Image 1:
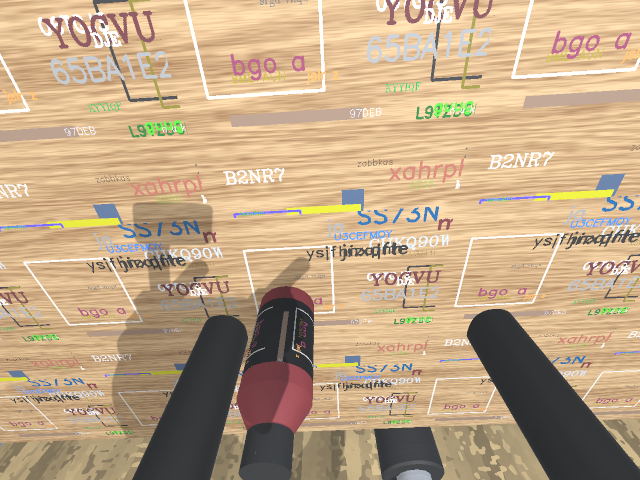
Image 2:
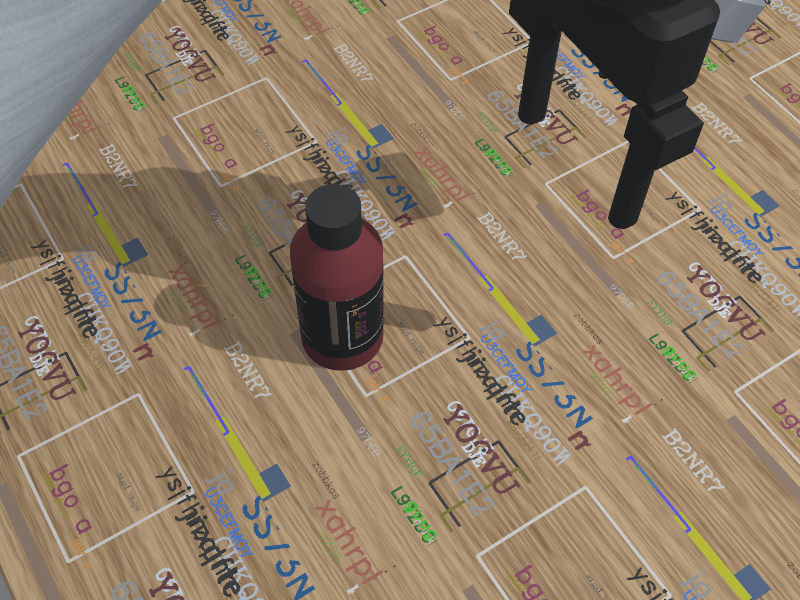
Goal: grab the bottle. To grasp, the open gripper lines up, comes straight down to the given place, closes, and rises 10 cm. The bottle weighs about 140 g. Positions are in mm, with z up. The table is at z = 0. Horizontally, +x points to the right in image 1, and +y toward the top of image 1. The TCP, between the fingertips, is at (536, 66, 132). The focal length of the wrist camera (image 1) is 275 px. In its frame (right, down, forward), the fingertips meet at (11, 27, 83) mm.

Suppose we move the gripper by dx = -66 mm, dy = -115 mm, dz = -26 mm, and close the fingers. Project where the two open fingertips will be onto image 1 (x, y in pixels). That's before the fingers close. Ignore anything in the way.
(171, 432) and (282, 430)

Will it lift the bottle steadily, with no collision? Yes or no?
No

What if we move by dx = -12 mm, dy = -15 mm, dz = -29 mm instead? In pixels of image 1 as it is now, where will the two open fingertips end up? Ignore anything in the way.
(238, 301) and (396, 297)

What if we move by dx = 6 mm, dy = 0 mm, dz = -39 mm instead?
(283, 258) and (438, 254)
